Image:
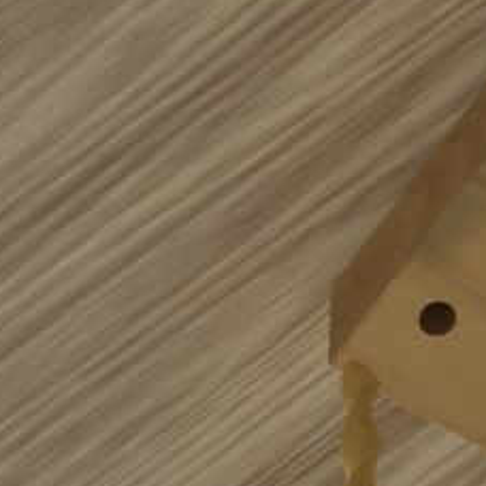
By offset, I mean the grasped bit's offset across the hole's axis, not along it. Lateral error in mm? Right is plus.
-15 mm

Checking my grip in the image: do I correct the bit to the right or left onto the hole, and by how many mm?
Right, 15 mm

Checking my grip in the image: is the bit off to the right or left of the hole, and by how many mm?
Left, 15 mm

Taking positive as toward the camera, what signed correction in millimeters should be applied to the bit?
-1 mm

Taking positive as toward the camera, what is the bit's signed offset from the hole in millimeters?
+1 mm

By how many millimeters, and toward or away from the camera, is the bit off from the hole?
1 mm toward the camera.

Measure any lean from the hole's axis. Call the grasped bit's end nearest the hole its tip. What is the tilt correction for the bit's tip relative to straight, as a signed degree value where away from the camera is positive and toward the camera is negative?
-3°

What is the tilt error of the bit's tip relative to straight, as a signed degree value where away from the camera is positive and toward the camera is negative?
+3°

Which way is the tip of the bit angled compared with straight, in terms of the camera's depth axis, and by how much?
Away from the camera, 3°
